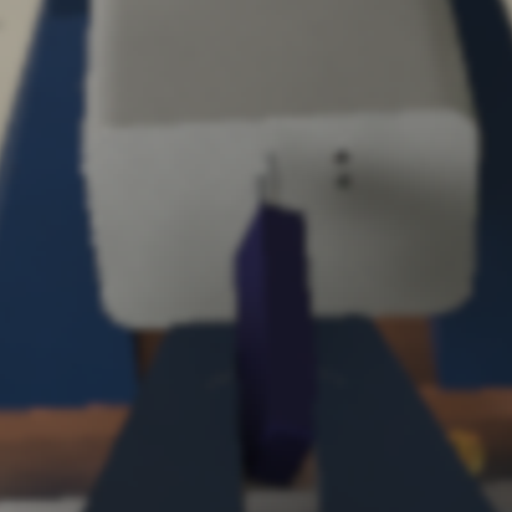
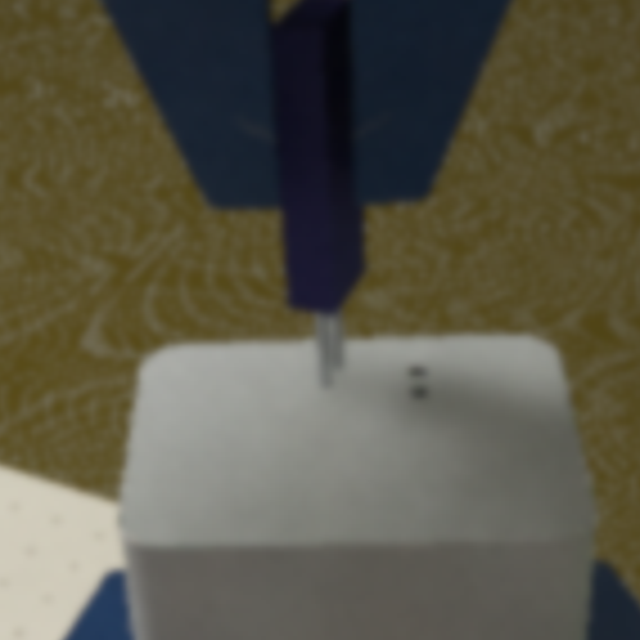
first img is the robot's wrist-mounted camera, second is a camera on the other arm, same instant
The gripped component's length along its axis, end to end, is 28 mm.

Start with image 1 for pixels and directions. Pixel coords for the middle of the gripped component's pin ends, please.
(265, 167)

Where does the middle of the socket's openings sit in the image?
(343, 170)

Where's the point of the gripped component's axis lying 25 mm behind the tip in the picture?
(278, 421)

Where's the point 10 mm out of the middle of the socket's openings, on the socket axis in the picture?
(355, 262)

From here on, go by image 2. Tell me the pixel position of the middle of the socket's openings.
(418, 380)

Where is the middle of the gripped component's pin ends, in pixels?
(332, 374)

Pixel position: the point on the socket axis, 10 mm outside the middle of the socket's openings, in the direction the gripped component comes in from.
(418, 262)

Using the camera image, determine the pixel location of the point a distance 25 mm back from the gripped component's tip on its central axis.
(314, 55)

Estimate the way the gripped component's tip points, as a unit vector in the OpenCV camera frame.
[0.09, 0.83, 0.55]

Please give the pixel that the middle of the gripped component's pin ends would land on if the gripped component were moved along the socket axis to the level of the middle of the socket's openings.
(332, 376)

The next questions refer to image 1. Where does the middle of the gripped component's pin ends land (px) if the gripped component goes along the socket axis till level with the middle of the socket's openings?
(265, 166)

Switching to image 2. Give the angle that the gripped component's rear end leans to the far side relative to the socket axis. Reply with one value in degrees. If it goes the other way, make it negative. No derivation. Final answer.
0

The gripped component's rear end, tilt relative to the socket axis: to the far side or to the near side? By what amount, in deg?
0°

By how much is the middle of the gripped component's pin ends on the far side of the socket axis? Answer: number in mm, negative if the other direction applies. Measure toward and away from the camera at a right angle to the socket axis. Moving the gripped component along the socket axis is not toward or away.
0.7

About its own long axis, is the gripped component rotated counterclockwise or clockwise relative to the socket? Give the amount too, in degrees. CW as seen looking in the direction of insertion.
Can't tell exactly from this view: somewhere between 34° clockwise and 3° counterclockwise. A closer look or another angle would help.

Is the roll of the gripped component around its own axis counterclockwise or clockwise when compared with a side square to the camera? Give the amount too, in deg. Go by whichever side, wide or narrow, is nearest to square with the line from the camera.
Hard to tell from this view: probably between 46° clockwise and 9° clockwise. I'd look again from closer, or from another side.

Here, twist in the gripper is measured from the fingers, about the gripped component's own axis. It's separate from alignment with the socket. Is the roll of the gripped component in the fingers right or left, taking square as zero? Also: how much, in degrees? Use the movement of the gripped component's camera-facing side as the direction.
Can't tell exactly from this view: somewhere between 48° left and 12° left. I'd look again from closer, or from another side.

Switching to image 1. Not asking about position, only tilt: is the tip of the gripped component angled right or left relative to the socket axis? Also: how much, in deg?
Right, 1°

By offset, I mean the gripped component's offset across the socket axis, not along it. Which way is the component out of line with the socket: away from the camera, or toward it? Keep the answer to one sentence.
It is out of line toward the camera.
